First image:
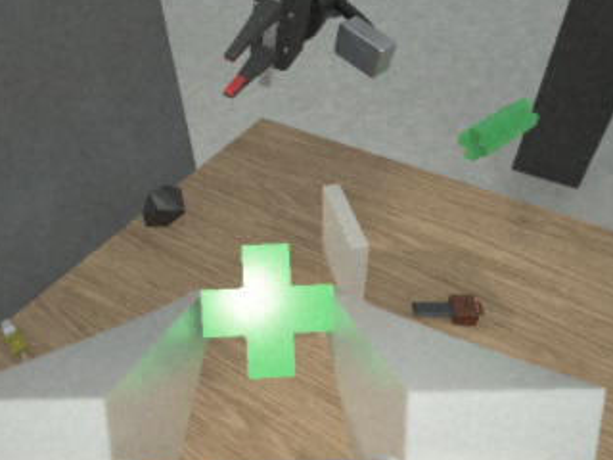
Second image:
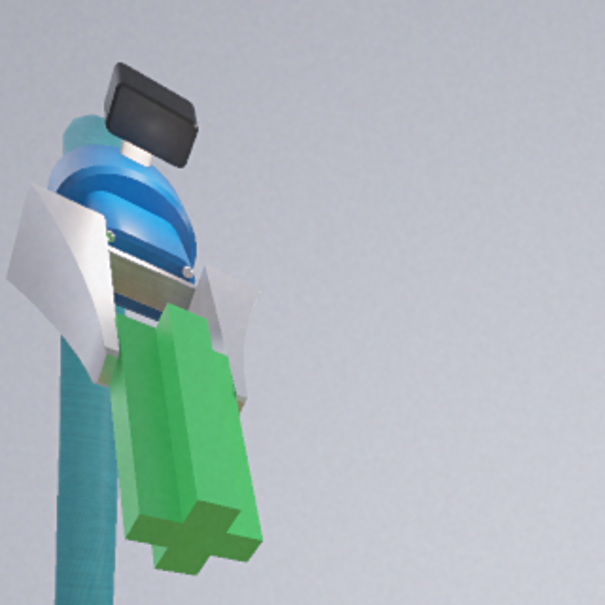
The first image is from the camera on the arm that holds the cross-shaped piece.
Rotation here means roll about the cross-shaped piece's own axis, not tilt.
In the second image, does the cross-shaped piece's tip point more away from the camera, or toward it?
toward

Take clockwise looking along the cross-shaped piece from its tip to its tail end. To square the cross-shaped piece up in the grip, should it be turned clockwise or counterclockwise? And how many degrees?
2° counterclockwise
